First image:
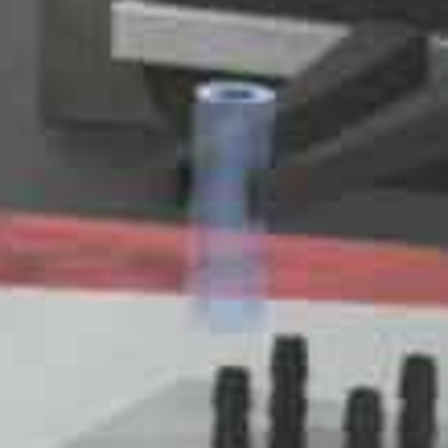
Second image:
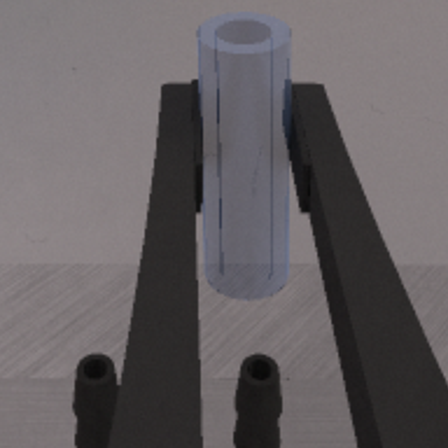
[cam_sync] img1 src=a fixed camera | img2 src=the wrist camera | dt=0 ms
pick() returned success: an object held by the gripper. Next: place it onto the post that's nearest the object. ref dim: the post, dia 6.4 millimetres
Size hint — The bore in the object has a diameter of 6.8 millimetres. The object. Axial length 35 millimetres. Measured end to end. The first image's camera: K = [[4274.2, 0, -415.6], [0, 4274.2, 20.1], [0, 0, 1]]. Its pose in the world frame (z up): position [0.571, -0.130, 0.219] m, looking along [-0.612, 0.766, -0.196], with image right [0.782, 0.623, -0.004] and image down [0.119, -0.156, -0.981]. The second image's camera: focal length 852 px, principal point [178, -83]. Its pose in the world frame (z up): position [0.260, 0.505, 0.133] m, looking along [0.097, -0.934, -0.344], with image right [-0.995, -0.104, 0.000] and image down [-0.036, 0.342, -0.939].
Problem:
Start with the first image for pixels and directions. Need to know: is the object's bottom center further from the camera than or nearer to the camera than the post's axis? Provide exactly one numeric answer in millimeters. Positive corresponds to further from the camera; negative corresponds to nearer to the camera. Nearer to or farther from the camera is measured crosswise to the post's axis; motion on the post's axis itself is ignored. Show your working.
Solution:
The first image: bottom at [224, 321], post at [233, 370]
The second image: bottom at [246, 270], post at [259, 369]
Let g be the gap along the axis, d the offset away from the first image's camera, and s the offset to the right in the first image
s ≈ -1.5 mm
In the first image it looks 7.2 mm out along the axis: 0.96 g + 0.27 d = 7.2
In the second image it looks 11.5 mm out along the axis: 0.67 g - 0.64 d - 0.38 s = 11.5
Solving: g = 9.5 mm, d = -7.1 mm
So: -7.1

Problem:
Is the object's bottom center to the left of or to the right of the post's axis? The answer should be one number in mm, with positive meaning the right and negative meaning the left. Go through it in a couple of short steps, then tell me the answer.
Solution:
Bottom at [224, 321], post at [233, 370]
Gap along the axis ≈ 9.5 mm
Pushed straight on, it lands at [222, 383]
Its miss has a component of 10.2 px to the left
Scale that way ≈ 6.7 px/mm
Offset = 10.2 / 6.7 = 1.5 mm
So: -1.5

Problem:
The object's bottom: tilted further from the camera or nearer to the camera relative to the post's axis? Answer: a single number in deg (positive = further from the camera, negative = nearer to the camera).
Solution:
2

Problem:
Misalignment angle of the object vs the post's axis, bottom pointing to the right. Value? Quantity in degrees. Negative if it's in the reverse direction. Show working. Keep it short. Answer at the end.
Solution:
Bottom at [224, 321]
30 mm back along its center line: [233, 128]
If it were straight, that would be at [229, 126]
The difference has a component of 4.1 px to the right
At about 6.82 px/mm, that's 4.1 / 6.82 = 0.6 mm
Its back end leans asin(0.6 / 30) = 1° that way, so its bottom points to the left
So: -1
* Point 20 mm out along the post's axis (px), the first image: [236, 242]
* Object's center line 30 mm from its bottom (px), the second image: [244, 71]
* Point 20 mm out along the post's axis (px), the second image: [265, 245]
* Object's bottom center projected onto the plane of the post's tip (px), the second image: [244, 325]
